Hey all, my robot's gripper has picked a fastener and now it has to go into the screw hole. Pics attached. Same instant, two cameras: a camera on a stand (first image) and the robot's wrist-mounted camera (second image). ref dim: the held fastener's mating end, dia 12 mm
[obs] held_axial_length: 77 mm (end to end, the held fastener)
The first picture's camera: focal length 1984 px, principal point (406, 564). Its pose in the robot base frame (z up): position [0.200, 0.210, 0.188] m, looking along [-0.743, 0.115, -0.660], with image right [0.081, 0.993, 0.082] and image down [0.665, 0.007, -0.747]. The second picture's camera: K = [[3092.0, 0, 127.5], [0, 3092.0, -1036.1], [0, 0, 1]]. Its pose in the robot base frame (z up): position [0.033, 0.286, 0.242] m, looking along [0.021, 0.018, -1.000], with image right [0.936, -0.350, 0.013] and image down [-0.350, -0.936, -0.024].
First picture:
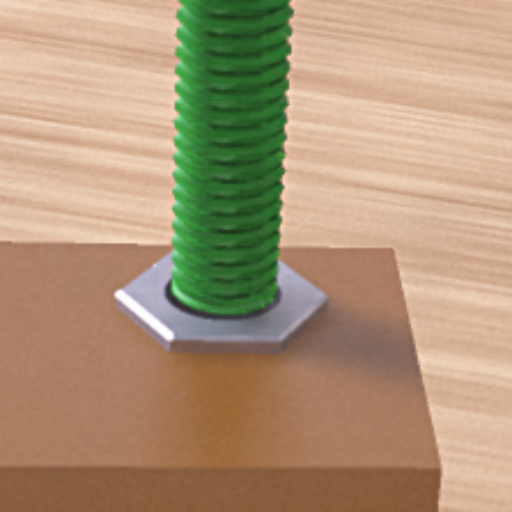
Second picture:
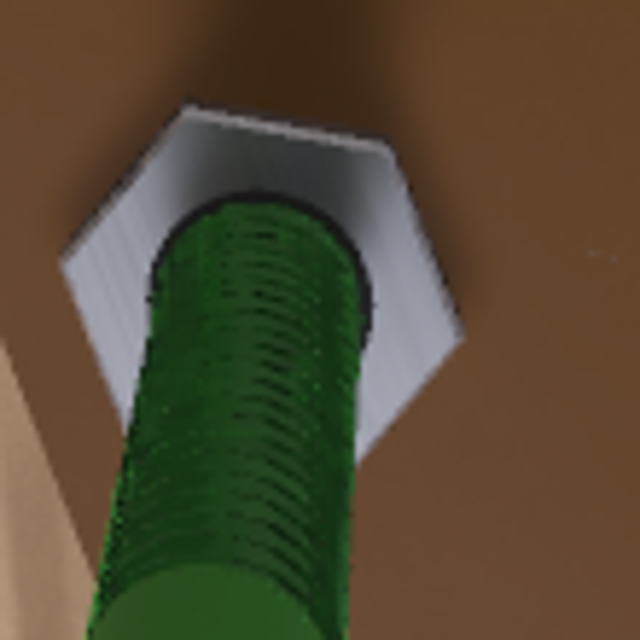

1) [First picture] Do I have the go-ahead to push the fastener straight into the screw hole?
Yes. It's lined up and straight, so guide it straight in.
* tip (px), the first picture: (224, 290)
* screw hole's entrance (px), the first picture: (223, 292)
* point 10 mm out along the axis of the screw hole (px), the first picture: (224, 208)
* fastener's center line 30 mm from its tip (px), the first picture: (234, 25)
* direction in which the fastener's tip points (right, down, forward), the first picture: [-0.09, 0.82, 0.57]
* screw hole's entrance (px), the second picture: (259, 302)
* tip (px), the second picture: (259, 302)
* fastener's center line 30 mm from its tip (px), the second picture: (224, 578)
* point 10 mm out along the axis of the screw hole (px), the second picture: (250, 386)
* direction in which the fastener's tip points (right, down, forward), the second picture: [0.10, 0.00, 1.00]
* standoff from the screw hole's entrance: 0.2 mm
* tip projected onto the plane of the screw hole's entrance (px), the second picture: (259, 300)
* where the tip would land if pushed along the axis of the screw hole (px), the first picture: (224, 292)

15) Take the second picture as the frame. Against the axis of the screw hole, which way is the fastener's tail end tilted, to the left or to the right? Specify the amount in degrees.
0°
